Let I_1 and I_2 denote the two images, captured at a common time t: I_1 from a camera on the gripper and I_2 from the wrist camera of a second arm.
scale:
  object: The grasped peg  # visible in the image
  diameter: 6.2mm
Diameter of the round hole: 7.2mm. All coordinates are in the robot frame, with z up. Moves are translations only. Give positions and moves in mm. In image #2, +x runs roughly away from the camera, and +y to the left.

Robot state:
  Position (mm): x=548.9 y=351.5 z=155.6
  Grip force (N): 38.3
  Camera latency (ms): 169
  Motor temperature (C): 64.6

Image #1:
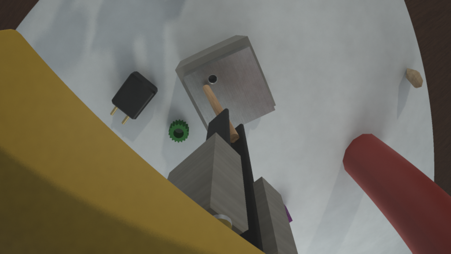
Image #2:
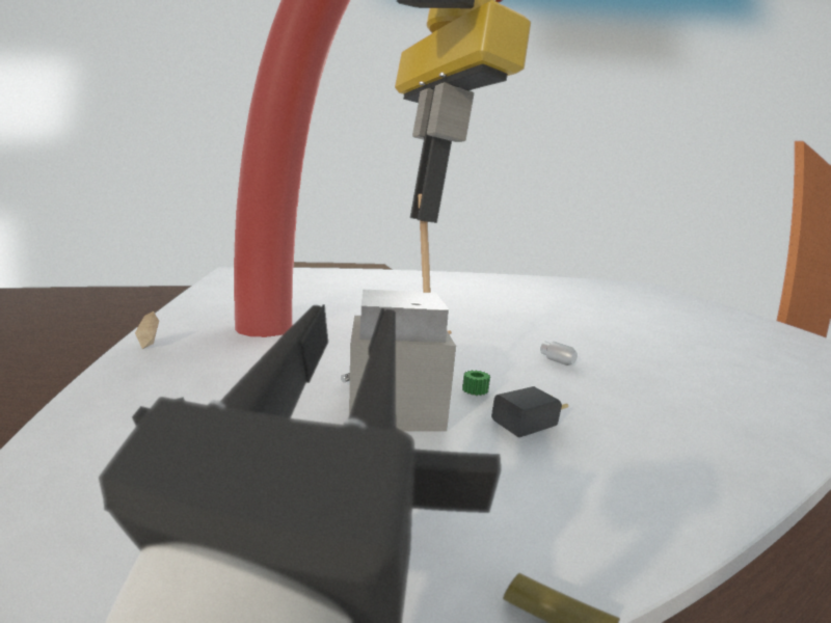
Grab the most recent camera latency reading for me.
169 ms
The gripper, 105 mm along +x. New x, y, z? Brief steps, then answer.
Now at x=548.9 y=351.5 z=155.6
Move by x=105.0 y=0.0 z=0.0
x: 548.9 + 105.0 = 653.9
y: 351.5 + 0.0 = 351.5
z: 155.6 + 0.0 = 155.6
Answer: x=653.9 y=351.5 z=155.6
